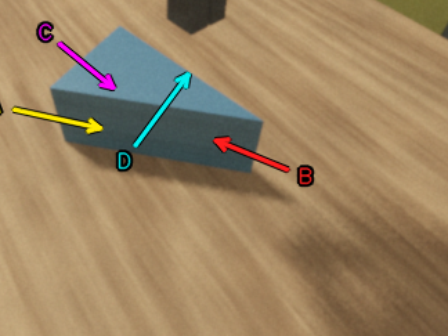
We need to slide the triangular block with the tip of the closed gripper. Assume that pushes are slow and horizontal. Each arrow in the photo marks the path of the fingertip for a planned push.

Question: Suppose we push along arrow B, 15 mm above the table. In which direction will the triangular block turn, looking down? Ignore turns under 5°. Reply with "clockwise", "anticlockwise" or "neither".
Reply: neither
